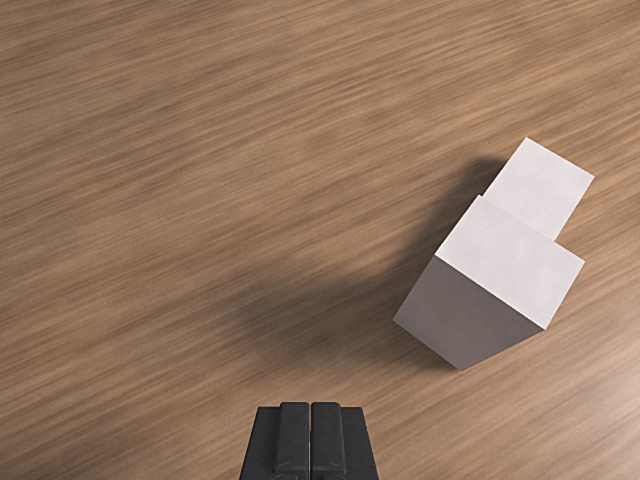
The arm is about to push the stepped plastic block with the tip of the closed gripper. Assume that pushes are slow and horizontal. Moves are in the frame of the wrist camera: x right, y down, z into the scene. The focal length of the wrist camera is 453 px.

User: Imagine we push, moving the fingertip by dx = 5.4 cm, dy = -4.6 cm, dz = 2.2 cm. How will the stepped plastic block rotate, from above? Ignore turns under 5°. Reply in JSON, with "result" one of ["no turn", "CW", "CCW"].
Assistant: {"result": "no turn"}

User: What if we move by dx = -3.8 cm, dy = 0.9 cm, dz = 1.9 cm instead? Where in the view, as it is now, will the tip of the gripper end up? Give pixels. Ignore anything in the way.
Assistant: (175, 444)

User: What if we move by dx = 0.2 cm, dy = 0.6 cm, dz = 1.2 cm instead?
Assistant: (317, 448)
